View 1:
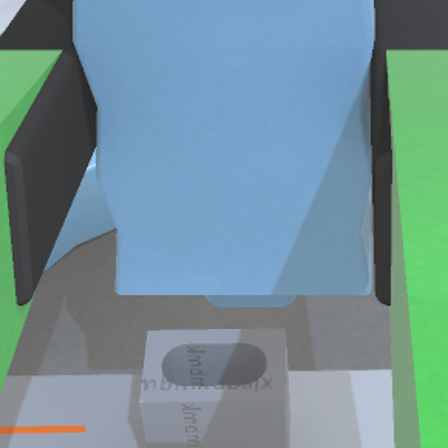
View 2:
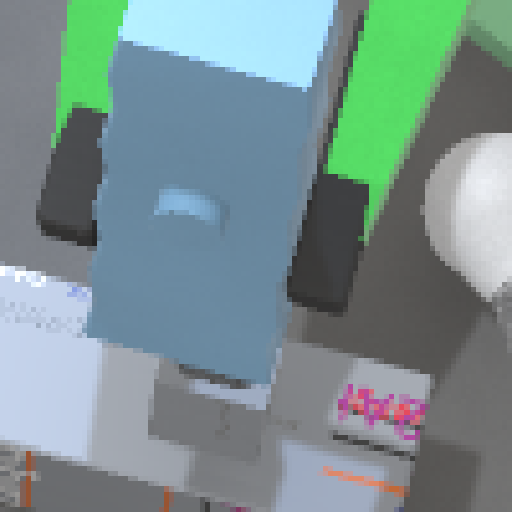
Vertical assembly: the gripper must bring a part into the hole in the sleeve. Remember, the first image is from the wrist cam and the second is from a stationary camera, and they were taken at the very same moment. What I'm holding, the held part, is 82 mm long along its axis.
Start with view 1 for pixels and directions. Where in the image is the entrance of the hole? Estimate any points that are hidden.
(214, 364)
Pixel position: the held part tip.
(251, 292)
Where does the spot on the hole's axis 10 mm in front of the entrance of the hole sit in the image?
(208, 306)
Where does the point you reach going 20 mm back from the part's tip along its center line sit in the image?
(241, 160)
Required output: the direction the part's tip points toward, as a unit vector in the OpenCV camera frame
[0.00, 0.76, 0.65]
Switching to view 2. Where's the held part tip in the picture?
(186, 342)
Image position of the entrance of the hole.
(218, 365)
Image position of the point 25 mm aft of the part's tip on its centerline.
(198, 251)
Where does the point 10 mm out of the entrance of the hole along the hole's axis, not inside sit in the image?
(223, 330)
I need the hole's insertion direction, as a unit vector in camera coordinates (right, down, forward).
[-0.05, 0.62, 0.79]
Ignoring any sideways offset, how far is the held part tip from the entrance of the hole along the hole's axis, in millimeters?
8.9 mm
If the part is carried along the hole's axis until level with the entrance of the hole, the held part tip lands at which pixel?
(182, 373)
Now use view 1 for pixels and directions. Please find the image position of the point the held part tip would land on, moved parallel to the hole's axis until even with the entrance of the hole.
(255, 344)
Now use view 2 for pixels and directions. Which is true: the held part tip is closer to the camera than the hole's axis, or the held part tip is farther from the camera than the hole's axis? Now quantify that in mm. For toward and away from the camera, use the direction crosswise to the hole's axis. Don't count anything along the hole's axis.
2.1 mm closer
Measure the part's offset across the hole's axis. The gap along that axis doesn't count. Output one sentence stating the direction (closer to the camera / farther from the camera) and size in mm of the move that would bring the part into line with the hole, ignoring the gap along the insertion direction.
Move it 2.1 mm farther from the camera.
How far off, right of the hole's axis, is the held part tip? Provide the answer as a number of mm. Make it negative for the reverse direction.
-4.7
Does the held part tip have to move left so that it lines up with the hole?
No
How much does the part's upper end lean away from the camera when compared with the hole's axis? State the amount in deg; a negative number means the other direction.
0
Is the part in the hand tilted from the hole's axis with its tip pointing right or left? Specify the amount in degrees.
0 degrees
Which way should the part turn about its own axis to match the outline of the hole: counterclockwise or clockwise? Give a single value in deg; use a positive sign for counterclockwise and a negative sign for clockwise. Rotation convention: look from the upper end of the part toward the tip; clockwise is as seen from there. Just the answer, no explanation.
+1
